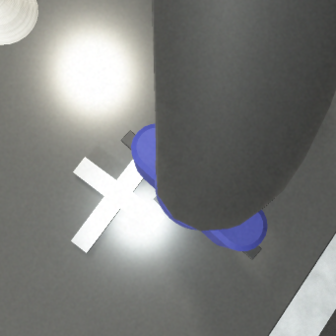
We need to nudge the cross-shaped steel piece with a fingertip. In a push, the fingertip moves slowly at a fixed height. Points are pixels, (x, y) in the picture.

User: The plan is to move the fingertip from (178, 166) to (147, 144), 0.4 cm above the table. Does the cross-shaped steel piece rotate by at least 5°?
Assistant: Yes
